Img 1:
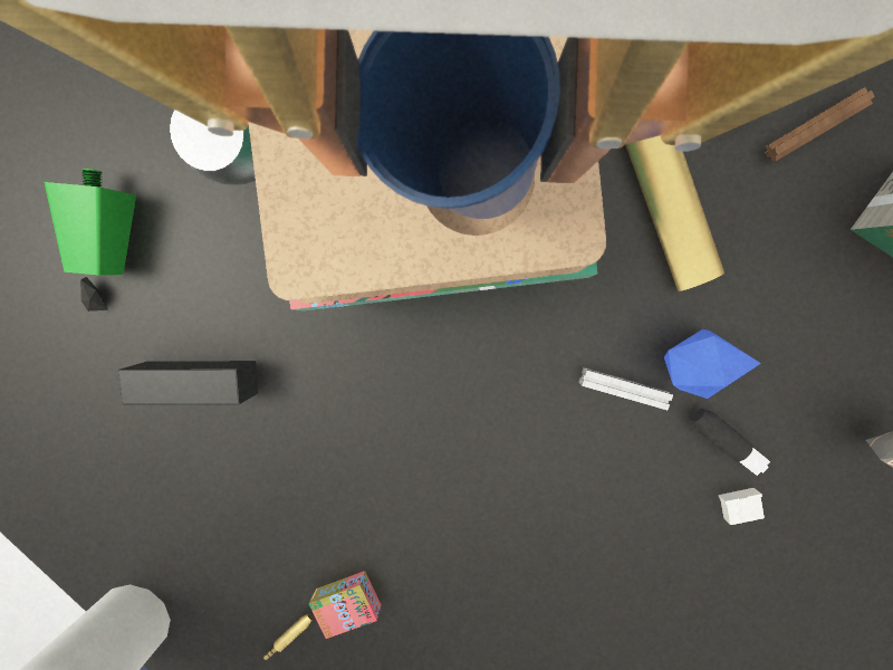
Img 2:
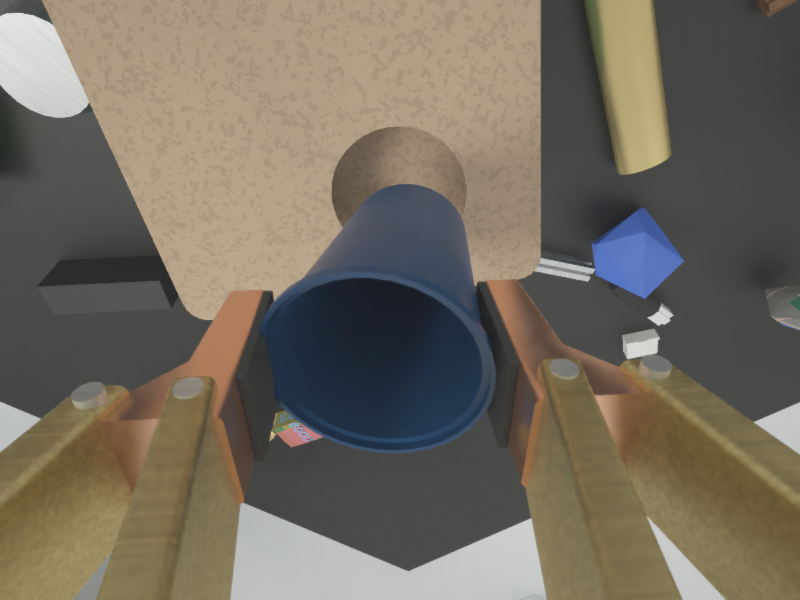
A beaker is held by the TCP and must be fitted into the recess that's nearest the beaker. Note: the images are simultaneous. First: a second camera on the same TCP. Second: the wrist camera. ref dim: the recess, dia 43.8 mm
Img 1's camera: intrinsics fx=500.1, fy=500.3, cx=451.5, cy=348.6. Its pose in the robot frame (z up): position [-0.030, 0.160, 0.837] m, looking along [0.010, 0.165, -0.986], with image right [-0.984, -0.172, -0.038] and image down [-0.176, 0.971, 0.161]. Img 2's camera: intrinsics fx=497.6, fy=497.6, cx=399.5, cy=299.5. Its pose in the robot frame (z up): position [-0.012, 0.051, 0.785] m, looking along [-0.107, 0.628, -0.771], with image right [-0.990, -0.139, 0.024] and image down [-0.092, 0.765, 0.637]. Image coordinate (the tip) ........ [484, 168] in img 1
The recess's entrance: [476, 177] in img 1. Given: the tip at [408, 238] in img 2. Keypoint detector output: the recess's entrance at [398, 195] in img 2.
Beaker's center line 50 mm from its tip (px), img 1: [456, 109]
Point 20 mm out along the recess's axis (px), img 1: [476, 159]
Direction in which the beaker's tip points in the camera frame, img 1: [0.20, -0.08, 0.98]
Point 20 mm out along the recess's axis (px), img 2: [399, 220]
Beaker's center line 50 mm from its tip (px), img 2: [379, 351]
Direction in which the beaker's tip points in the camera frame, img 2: [0.14, -0.57, 0.81]
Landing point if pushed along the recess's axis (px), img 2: [407, 207]
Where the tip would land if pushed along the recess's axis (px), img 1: [483, 188]

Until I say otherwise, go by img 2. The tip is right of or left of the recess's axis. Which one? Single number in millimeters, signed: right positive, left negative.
2.7

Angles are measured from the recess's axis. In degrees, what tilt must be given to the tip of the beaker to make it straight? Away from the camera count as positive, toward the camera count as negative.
+2°

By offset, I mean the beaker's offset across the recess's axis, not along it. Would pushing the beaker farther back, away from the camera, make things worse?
Yes

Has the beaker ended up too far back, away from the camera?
Yes

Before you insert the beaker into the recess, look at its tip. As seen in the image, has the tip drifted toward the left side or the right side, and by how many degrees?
The right side, 8 degrees

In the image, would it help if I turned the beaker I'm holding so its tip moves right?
No
